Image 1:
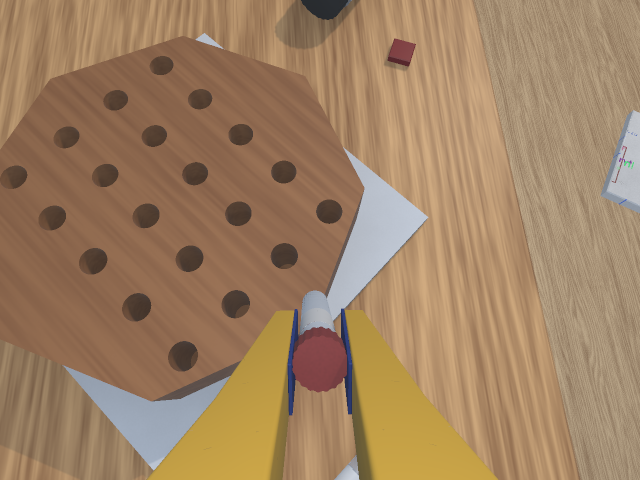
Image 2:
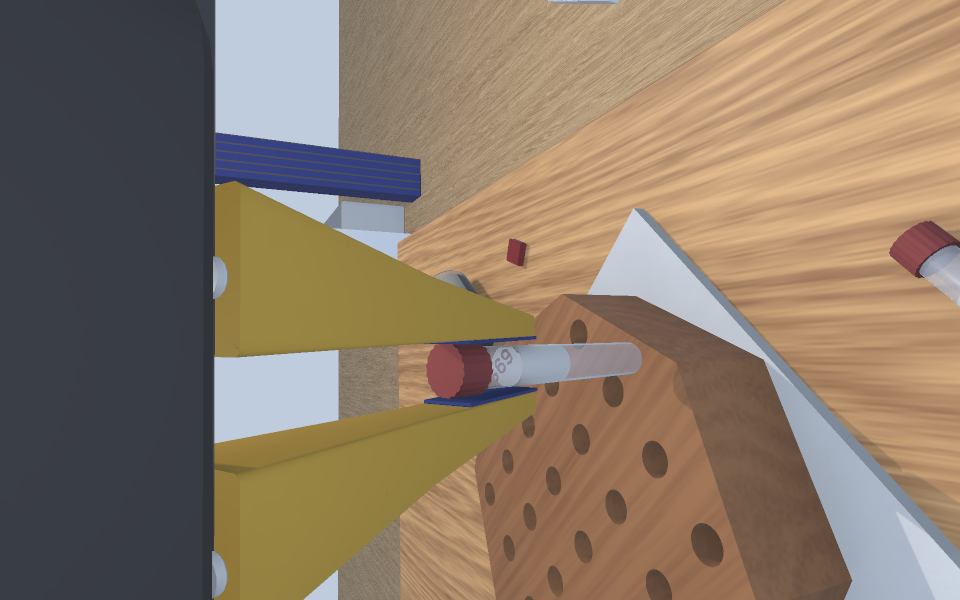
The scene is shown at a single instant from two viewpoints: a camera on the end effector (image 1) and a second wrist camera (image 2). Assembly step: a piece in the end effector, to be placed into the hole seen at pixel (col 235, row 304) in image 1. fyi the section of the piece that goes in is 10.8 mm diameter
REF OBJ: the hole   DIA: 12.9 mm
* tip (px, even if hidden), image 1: x=314, y=302
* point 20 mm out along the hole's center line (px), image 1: x=227, y=295
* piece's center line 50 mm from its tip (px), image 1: x=317, y=330
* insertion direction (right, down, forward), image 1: [-0.03, 0.32, 0.95]
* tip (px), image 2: x=629, y=358
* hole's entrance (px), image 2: x=654, y=459
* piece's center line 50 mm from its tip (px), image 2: x=536, y=364
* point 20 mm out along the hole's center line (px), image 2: x=608, y=465
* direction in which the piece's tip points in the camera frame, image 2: [0.70, 0.04, 0.71]
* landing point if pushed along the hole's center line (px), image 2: x=657, y=357
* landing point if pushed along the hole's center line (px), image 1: x=314, y=307
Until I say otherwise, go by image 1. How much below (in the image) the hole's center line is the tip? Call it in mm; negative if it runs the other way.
1.5
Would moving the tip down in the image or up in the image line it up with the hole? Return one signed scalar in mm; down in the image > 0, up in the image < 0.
-1.5
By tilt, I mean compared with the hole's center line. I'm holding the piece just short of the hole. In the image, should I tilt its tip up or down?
Down
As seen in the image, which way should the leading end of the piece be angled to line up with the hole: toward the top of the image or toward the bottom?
bottom
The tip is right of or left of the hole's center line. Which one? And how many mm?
right, 35.9 mm
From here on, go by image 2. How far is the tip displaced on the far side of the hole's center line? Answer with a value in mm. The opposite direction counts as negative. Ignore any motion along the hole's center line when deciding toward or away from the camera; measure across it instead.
-8.6
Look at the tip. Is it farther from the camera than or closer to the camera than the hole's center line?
closer
